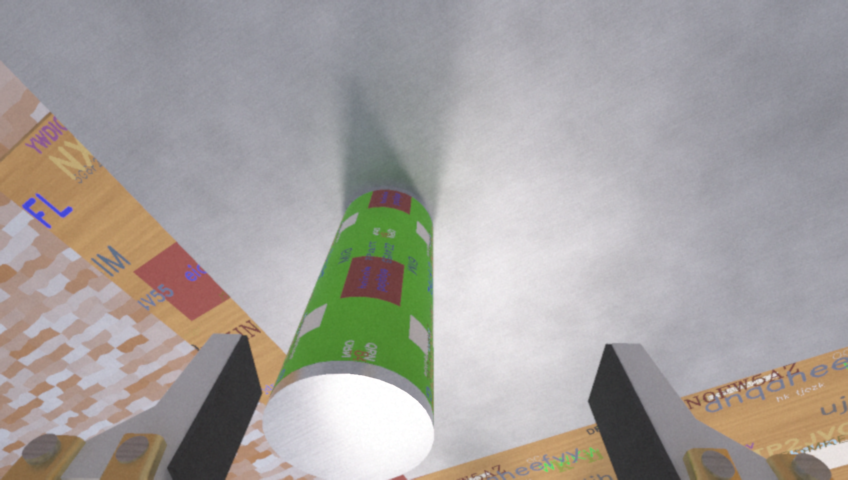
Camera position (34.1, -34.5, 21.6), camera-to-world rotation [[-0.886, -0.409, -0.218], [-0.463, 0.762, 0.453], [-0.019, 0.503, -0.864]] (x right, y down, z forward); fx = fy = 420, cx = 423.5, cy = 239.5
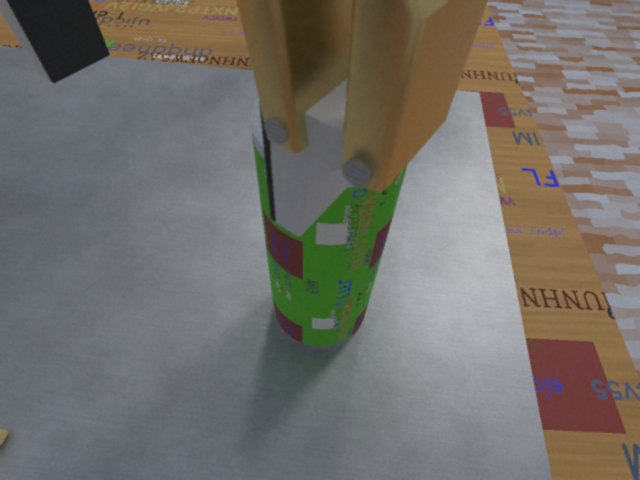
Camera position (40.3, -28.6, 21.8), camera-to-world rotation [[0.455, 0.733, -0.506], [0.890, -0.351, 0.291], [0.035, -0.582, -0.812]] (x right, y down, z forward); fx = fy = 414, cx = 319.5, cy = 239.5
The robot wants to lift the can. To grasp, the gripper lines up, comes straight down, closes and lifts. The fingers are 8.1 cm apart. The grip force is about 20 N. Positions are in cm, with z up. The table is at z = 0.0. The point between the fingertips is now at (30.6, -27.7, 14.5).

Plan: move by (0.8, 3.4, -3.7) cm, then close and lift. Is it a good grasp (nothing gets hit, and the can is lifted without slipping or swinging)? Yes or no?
Yes

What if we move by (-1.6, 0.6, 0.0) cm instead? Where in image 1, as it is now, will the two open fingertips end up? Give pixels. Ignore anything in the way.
(310, 400) and (631, 408)

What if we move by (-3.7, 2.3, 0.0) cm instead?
(361, 461) and (647, 469)
